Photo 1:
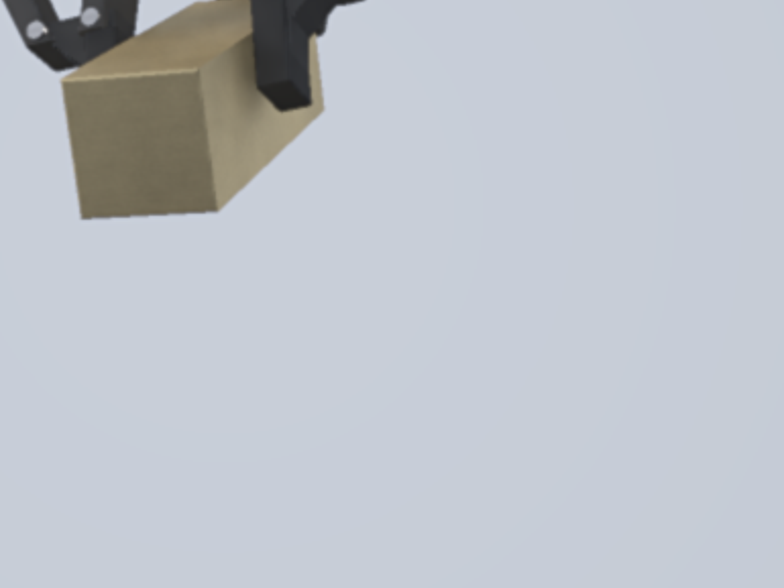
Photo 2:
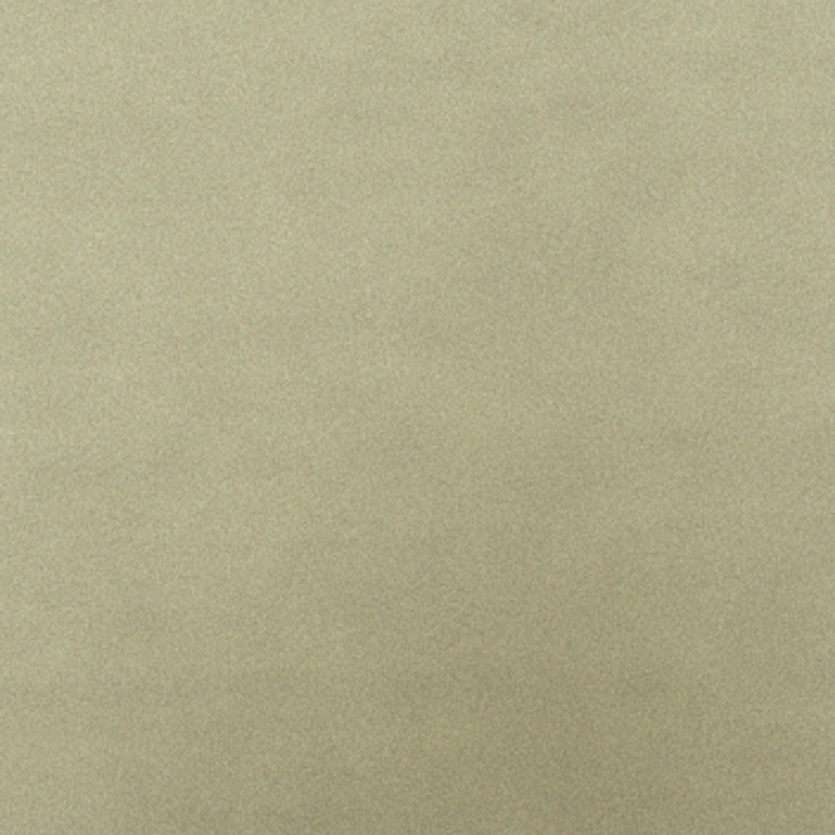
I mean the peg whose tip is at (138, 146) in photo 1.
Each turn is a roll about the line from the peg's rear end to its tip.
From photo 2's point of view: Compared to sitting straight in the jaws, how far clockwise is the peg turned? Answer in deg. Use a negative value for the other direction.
-8
